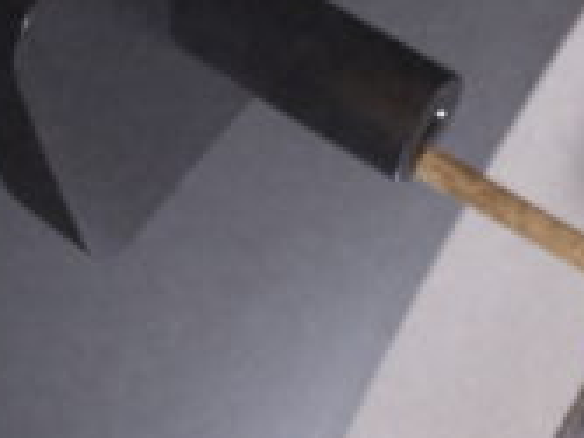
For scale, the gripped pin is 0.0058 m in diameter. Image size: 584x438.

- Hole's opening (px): x=431, y=130
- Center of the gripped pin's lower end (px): x=419, y=157
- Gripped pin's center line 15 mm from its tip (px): x=495, y=202

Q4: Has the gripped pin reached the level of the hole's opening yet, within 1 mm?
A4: Yes
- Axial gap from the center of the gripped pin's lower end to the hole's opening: 0.1 mm
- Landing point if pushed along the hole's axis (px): x=418, y=157

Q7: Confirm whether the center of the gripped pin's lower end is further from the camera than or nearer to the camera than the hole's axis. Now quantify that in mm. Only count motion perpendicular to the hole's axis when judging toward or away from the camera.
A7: Hard to tell from this view: somewhere between 1.0 mm nearer and 11.0 mm further. A closer look or another angle would help.

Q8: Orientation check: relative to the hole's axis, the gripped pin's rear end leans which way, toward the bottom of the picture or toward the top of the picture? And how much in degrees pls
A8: 0 degrees

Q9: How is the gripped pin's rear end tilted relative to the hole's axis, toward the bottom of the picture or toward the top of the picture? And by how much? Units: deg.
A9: 0 degrees

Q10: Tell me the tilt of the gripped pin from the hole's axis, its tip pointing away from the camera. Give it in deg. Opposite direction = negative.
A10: 0
